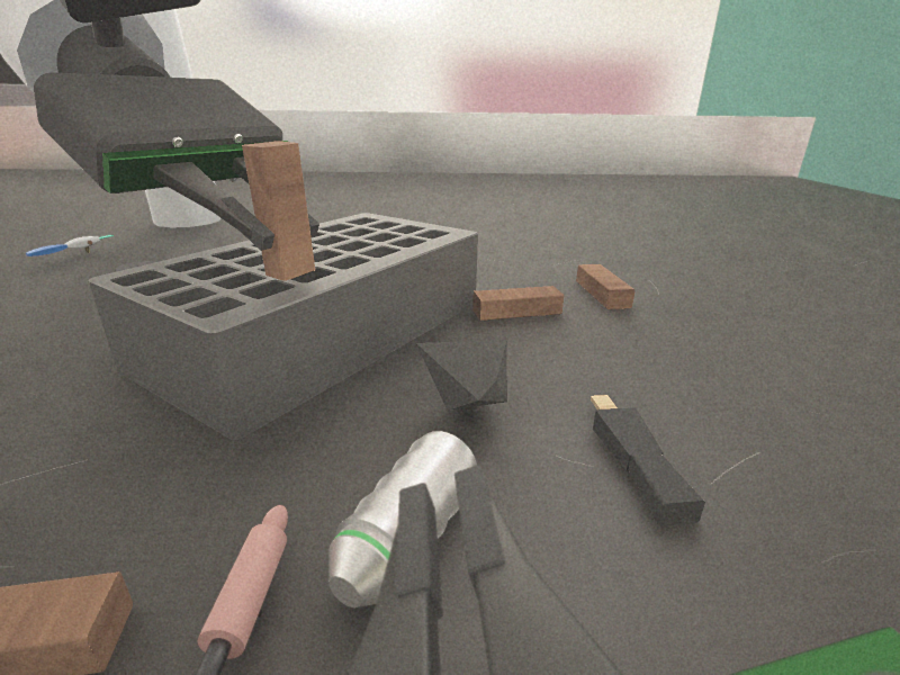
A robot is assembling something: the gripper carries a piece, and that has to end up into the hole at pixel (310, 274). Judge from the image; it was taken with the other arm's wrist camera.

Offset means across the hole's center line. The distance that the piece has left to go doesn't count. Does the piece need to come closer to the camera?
No.

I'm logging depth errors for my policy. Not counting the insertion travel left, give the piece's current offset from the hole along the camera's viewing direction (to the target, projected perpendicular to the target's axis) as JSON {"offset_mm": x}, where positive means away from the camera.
{"offset_mm": -9}

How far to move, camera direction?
9 mm away from the camera.

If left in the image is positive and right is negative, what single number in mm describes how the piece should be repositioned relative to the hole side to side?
-10 mm

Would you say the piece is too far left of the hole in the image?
Yes
